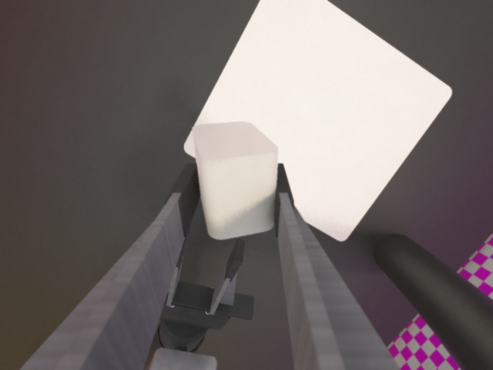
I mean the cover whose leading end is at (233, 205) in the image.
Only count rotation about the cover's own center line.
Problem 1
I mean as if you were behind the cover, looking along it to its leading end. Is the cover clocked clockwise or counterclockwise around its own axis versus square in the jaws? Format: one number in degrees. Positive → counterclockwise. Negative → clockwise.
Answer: 16
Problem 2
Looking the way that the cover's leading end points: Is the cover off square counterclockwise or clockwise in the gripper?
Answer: counterclockwise
